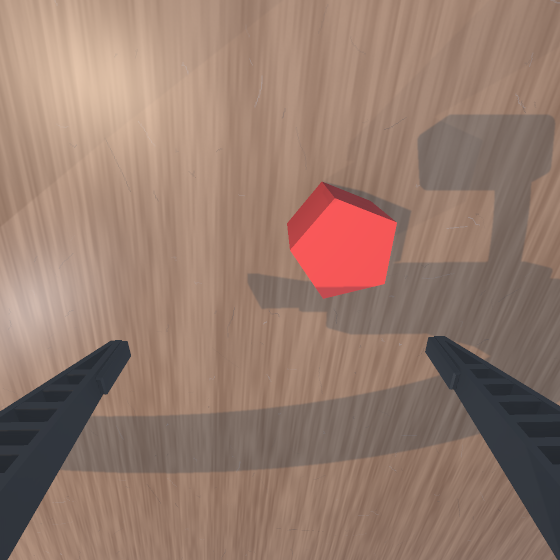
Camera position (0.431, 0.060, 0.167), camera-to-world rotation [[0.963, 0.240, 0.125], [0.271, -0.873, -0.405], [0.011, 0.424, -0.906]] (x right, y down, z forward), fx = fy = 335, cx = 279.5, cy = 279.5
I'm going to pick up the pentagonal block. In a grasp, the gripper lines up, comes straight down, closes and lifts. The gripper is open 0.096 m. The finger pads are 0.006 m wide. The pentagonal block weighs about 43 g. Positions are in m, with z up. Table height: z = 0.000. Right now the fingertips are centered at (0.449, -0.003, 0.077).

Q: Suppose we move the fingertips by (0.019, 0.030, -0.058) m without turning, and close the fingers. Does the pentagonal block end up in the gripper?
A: Yes
